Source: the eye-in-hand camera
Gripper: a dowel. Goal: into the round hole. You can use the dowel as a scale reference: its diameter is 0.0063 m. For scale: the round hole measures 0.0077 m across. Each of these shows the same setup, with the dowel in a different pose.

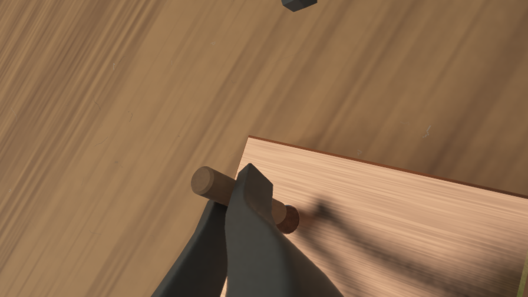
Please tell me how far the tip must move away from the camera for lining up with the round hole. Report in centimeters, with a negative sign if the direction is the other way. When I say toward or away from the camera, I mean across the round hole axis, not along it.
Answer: -0.15
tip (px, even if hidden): [277, 213]
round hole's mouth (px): [286, 219]
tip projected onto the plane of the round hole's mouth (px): [282, 214]
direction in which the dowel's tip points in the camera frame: [0.53, 0.34, 0.78]

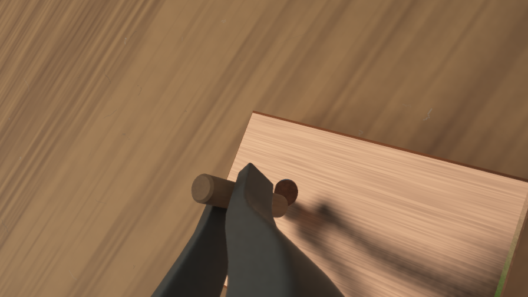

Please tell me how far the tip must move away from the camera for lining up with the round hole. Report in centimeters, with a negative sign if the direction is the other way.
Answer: 0.16
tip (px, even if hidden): [278, 206]
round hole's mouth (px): [285, 192]
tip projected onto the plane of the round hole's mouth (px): [285, 208]
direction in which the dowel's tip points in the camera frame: [0.54, 0.23, 0.81]

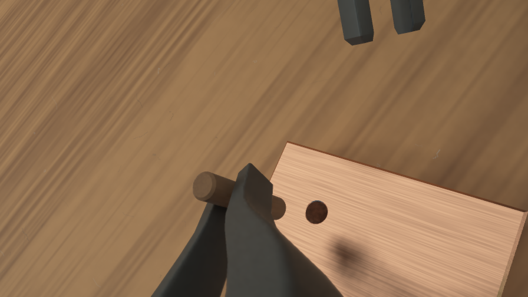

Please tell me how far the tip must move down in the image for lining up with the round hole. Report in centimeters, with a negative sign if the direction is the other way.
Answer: -0.58
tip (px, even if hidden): [276, 208]
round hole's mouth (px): [316, 212]
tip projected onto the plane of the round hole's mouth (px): [312, 229]
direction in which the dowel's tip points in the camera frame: [0.51, 0.27, 0.82]

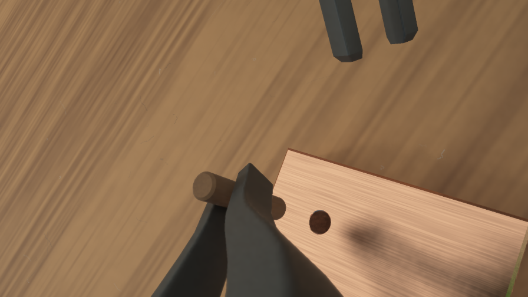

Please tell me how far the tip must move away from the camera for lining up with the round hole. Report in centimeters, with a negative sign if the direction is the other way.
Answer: 0.00
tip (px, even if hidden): [276, 208]
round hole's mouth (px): [319, 222]
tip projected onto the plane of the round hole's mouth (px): [319, 222]
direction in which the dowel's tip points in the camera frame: [0.51, 0.27, 0.82]

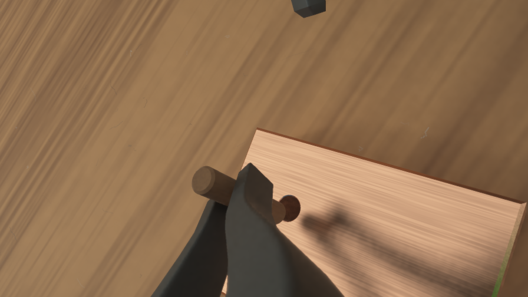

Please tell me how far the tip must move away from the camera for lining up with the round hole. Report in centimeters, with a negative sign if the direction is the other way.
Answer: 0.24
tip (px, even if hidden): [276, 213]
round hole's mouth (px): [288, 208]
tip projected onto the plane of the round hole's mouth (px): [292, 218]
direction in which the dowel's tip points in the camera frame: [0.51, 0.35, 0.78]

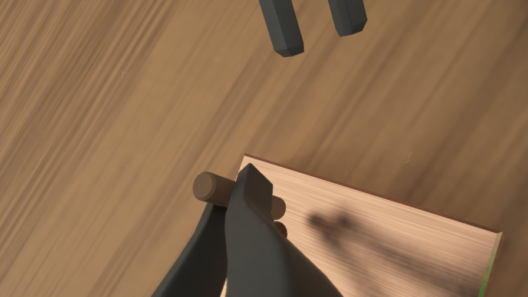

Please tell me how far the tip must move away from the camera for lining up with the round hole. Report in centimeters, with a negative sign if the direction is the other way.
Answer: 0.55
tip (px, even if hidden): [276, 208]
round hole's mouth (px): [275, 234]
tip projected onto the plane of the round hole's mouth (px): [296, 215]
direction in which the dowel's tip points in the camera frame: [0.51, 0.27, 0.82]

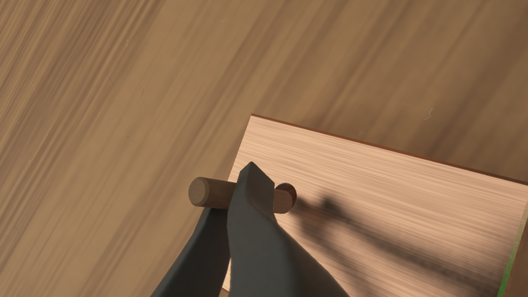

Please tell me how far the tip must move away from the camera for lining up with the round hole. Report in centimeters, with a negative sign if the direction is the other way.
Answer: 0.22
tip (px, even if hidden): [283, 202]
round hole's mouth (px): [284, 196]
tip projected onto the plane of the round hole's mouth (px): [289, 203]
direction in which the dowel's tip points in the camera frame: [0.61, 0.17, 0.77]
